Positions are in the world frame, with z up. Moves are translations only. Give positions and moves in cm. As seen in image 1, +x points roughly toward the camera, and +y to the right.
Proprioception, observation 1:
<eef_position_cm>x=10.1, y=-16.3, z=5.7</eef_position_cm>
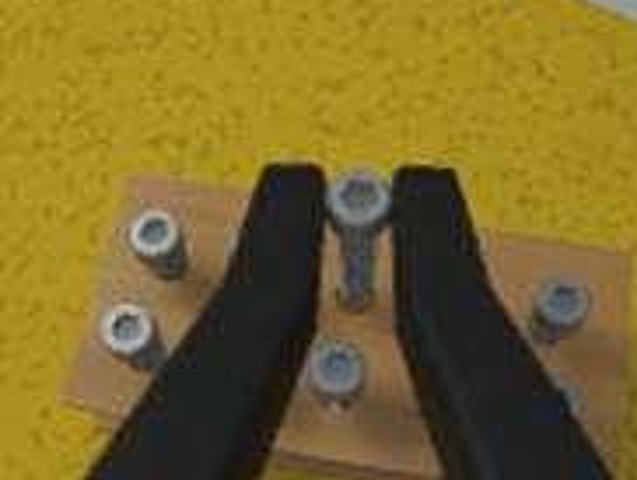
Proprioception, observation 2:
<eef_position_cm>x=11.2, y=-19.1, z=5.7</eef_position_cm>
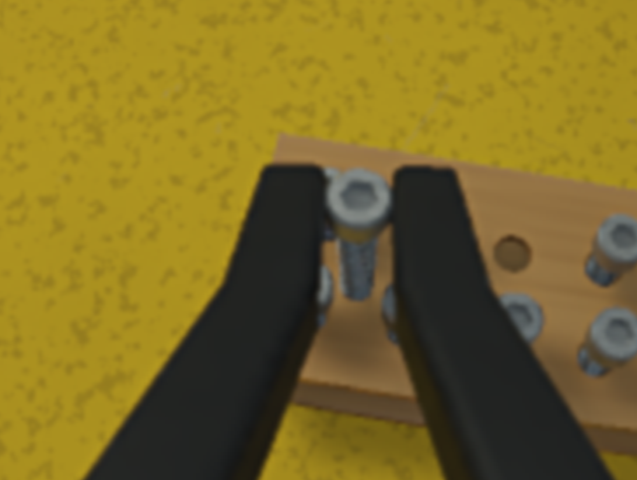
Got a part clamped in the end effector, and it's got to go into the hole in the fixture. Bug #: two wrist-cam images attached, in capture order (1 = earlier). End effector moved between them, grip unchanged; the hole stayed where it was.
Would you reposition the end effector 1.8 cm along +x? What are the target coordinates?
x=13.0, y=-19.1, z=5.7
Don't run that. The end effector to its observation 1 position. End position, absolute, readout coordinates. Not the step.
x=10.1, y=-16.3, z=5.7
